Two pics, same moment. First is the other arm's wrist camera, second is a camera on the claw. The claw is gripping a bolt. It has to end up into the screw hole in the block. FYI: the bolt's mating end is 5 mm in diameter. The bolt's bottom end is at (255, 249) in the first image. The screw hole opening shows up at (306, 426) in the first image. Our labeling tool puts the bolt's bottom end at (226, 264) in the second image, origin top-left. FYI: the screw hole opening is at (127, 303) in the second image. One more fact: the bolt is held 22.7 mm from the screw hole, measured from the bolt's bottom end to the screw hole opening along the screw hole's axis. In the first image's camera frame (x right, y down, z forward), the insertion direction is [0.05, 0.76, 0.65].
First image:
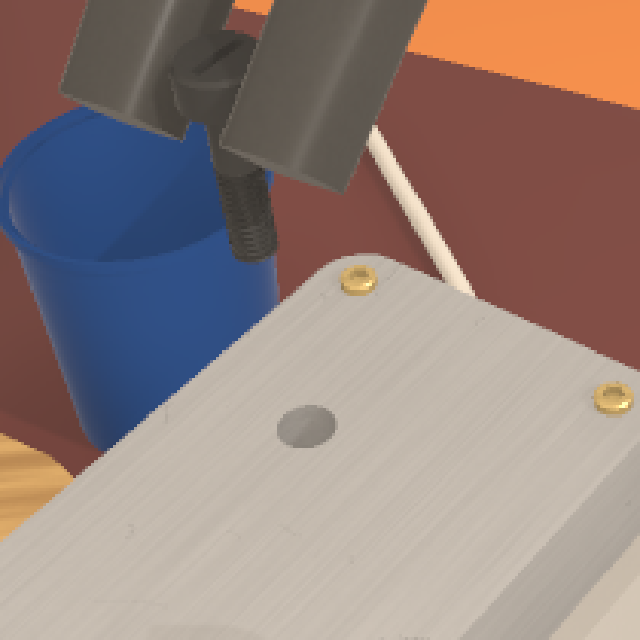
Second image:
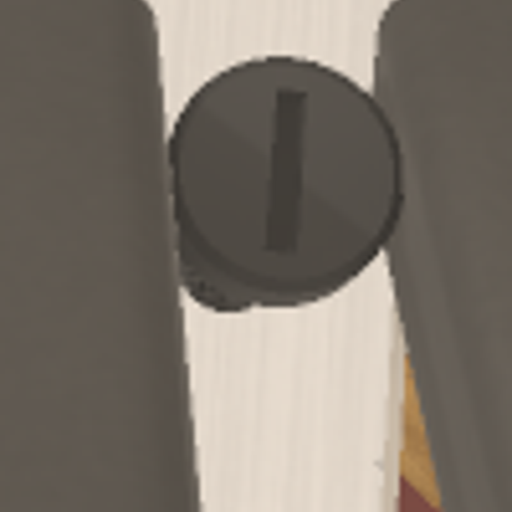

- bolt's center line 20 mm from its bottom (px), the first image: (223, 87)
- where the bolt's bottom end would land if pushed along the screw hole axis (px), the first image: (283, 408)
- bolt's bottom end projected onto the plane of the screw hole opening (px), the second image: (193, 324)
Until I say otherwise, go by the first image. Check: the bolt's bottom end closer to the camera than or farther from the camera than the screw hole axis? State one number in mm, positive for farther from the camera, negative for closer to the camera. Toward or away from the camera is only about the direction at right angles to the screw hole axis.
3.4
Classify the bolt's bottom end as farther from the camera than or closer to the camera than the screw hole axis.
farther
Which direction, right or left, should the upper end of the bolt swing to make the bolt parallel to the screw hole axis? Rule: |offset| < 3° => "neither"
neither
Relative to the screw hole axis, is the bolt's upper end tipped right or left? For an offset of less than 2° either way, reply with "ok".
ok
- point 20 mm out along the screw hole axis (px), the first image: (283, 287)
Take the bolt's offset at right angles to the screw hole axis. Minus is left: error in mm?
-2.1 mm
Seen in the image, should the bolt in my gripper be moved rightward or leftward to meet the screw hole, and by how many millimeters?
Rightward, 2.1 mm
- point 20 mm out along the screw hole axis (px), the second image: (144, 248)
